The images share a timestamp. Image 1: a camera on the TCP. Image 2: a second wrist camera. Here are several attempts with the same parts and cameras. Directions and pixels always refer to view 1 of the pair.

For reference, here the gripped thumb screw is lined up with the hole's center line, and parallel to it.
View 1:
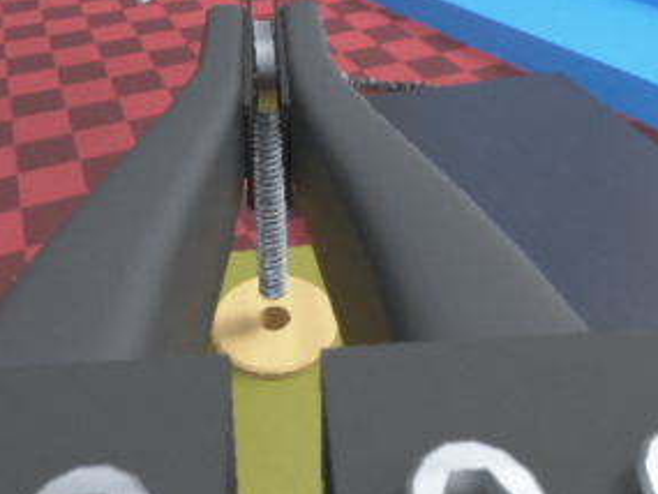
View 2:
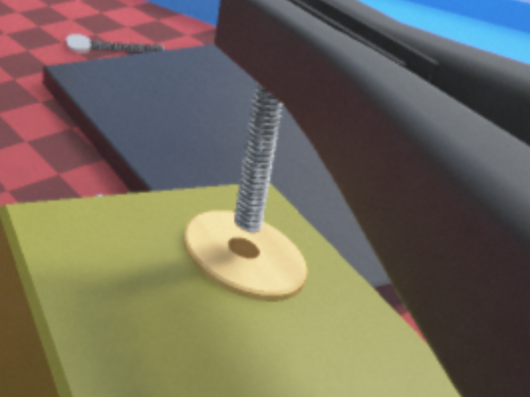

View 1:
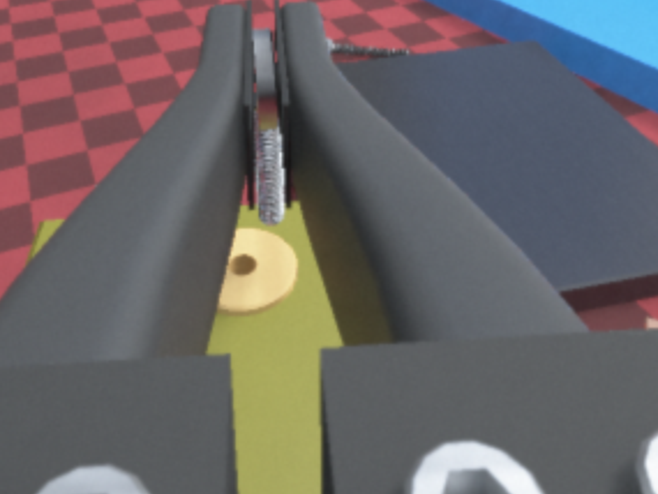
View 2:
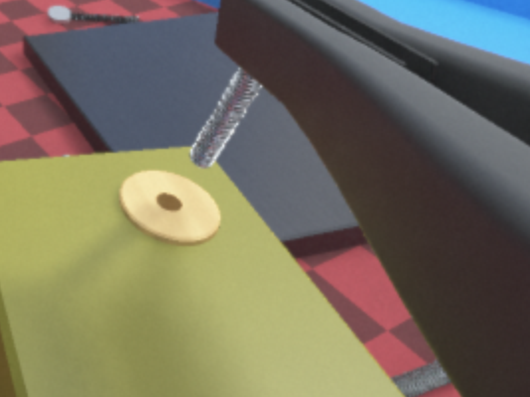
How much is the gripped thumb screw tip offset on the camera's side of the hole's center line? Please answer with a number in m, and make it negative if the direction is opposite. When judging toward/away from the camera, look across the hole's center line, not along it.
-0.0001
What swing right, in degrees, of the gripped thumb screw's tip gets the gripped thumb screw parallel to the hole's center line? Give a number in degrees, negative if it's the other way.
-1
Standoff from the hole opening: 0.0093 m

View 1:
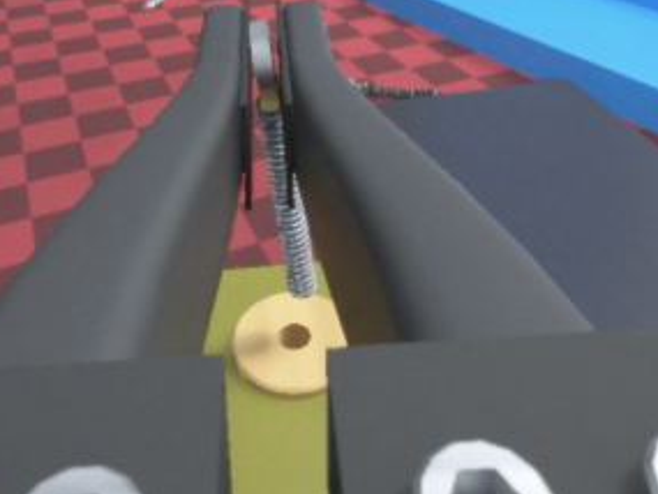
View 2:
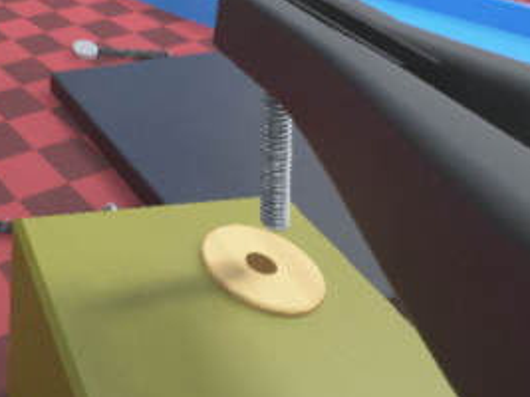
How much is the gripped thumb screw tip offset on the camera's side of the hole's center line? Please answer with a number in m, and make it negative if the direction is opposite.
-0.0006
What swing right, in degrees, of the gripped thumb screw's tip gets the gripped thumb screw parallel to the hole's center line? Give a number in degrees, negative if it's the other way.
-7
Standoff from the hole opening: 0.0072 m

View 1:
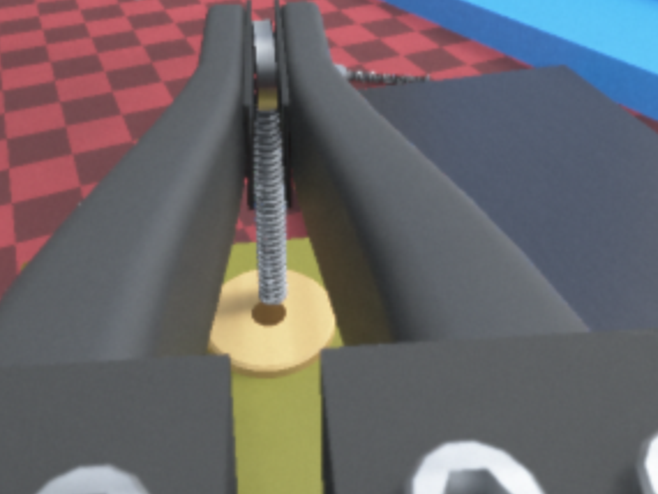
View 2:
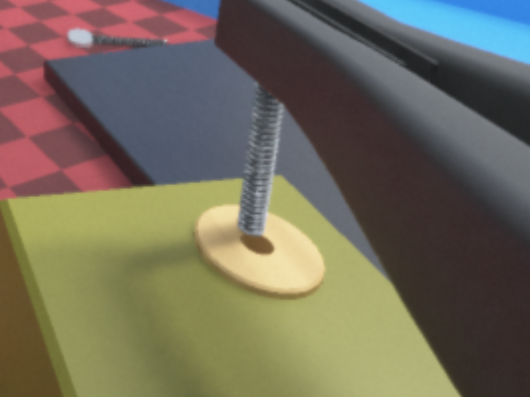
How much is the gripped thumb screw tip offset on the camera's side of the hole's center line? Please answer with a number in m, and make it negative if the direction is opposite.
-0.0028
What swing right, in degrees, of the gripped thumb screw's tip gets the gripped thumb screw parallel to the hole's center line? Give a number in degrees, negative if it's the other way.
0
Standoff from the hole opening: 0.0002 m

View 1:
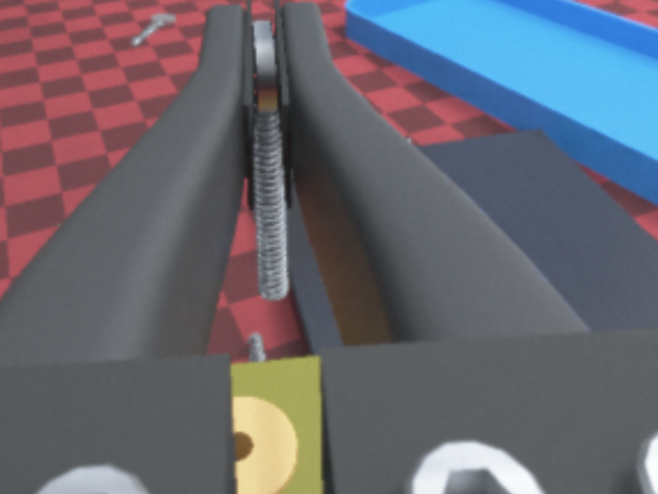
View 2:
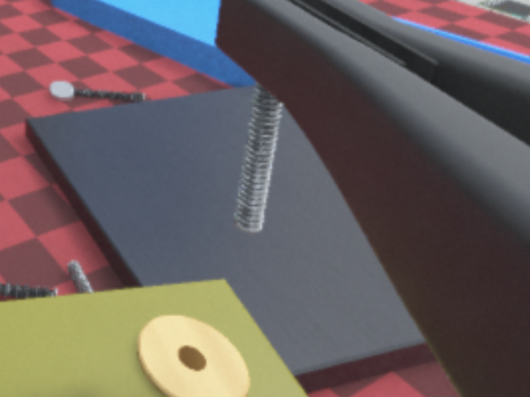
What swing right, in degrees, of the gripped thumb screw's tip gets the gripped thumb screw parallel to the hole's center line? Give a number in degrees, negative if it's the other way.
0
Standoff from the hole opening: 0.0271 m
